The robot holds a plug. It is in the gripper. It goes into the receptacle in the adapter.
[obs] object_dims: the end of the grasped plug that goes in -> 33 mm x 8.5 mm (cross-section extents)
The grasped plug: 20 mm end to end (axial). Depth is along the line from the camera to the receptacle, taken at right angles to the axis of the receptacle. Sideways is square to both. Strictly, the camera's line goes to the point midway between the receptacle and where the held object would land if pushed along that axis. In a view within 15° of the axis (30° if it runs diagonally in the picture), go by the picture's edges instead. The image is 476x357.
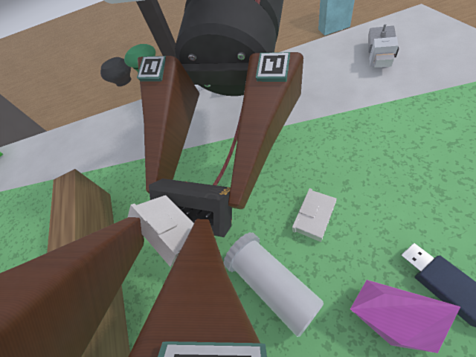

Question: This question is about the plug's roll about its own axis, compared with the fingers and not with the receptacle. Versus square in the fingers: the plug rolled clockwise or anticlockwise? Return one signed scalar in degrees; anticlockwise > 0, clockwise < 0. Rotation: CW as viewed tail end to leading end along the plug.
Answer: -27

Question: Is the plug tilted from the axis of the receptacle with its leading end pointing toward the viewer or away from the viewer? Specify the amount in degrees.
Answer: Toward, 12 degrees

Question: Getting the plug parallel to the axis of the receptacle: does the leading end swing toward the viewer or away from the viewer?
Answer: Away

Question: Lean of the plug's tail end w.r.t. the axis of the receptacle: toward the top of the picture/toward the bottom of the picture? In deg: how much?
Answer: Up, 12 degrees

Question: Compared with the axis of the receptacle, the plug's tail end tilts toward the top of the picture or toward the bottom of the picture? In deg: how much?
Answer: Up, 12 degrees

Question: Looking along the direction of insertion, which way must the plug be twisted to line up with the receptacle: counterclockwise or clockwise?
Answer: counterclockwise

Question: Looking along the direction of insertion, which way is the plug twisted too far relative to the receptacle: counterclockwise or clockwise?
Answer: clockwise

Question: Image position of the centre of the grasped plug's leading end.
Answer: [182, 219]

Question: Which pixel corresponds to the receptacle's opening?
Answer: [186, 214]

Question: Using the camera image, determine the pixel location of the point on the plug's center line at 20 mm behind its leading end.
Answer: [150, 234]

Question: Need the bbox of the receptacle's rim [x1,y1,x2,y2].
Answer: [159, 203, 213, 226]

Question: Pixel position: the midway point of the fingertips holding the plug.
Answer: [169, 231]

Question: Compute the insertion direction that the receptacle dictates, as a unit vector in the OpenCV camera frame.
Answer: [0.28, -0.27, 0.92]

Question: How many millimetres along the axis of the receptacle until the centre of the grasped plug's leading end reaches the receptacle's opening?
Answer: 4.9 mm

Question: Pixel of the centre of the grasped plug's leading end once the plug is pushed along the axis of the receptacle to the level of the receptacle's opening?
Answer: [186, 215]

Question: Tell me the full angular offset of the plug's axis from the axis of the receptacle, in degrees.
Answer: 17 degrees
